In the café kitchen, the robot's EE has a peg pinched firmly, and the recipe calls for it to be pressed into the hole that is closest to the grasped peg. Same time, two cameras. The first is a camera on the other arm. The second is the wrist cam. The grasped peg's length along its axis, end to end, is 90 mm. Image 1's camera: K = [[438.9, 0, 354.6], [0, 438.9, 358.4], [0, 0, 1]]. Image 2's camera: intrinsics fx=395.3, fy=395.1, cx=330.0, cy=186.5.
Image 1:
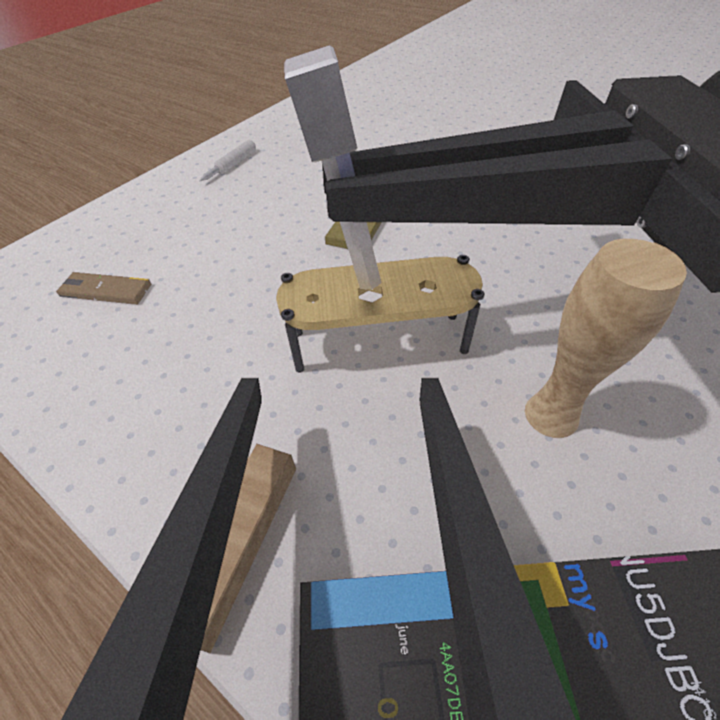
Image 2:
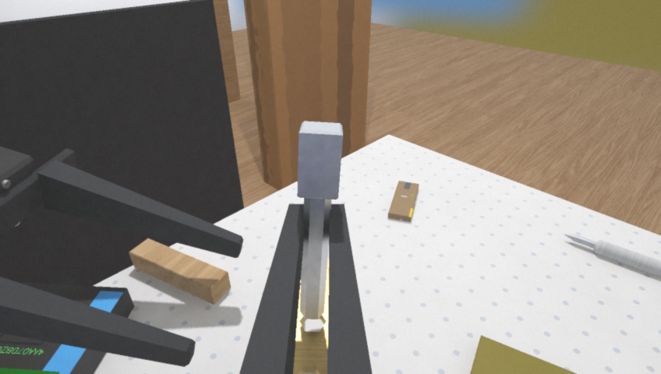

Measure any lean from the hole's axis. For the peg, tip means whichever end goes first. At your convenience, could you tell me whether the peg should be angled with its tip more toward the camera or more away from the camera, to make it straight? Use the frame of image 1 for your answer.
Away
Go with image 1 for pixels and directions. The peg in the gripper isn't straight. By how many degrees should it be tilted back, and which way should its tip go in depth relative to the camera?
2°, tip away from the camera
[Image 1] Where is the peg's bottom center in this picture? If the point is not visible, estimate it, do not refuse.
[370, 282]
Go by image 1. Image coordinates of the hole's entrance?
[370, 292]
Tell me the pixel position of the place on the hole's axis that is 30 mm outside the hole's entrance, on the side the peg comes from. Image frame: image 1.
[369, 238]
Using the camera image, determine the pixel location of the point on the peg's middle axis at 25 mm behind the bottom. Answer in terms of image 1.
[357, 237]
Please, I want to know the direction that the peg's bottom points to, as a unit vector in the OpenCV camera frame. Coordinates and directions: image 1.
[0.23, 0.64, 0.74]
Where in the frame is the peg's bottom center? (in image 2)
[311, 312]
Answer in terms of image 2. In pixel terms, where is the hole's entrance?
[312, 321]
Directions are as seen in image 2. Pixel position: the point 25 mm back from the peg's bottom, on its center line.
[314, 268]
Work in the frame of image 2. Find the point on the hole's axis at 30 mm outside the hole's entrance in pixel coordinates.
[311, 276]
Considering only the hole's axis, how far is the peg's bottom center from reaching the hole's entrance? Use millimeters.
6 mm
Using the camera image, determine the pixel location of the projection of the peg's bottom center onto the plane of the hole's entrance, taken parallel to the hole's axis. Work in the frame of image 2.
[312, 321]
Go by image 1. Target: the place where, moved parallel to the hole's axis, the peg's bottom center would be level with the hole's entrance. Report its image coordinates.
[370, 292]
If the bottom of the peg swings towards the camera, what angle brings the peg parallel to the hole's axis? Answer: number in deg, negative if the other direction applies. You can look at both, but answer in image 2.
-11
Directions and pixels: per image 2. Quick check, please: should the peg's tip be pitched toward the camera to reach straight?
No
